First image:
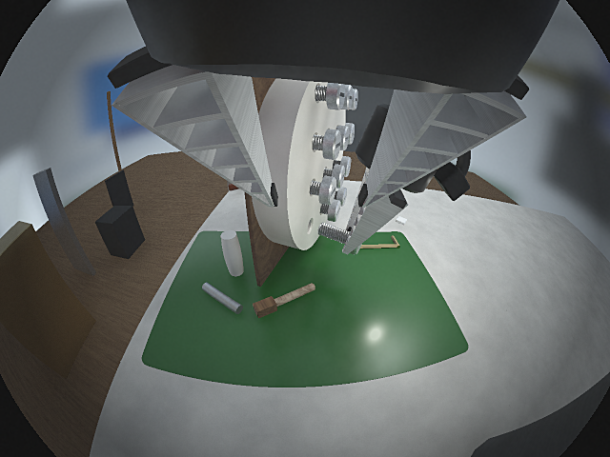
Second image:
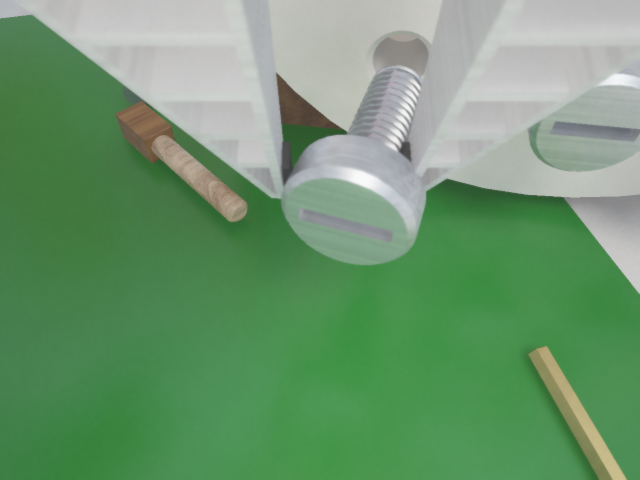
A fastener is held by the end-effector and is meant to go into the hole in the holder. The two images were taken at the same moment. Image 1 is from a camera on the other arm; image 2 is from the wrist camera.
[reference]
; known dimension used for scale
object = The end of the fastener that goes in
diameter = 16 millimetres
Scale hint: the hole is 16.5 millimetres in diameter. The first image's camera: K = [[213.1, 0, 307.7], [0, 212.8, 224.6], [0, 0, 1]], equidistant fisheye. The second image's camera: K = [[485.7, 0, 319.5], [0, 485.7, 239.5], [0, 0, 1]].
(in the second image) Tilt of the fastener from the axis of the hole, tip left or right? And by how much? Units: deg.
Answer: right, 10 deg
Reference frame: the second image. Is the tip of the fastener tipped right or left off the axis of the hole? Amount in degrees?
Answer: right, 10 deg
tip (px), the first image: [320, 228]
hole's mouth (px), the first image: [310, 226]
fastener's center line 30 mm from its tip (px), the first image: [343, 236]
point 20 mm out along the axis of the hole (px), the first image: [326, 229]
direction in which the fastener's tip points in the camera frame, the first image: [-0.87, -0.31, 0.39]
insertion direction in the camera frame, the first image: [-0.94, -0.22, 0.26]
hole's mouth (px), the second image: [400, 64]
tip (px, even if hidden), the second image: [398, 89]
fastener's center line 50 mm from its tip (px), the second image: [345, 222]
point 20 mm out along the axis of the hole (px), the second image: [396, 105]
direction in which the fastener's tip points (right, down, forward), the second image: [0.32, -0.75, 0.58]
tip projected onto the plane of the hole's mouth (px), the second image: [400, 63]
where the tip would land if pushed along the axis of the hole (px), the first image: [310, 225]
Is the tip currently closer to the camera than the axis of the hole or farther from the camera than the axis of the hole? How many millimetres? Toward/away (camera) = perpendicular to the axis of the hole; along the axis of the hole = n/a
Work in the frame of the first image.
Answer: closer, 0.1 mm
